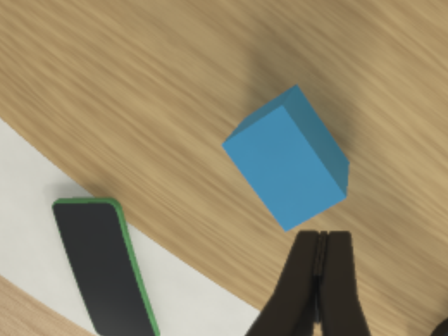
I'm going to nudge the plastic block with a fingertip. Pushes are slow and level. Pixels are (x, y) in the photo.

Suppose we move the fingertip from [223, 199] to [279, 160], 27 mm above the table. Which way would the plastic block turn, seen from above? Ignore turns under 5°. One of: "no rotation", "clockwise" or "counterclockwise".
no rotation

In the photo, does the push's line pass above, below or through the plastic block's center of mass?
Through it

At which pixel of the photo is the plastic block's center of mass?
[290, 154]

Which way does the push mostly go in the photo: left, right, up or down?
right
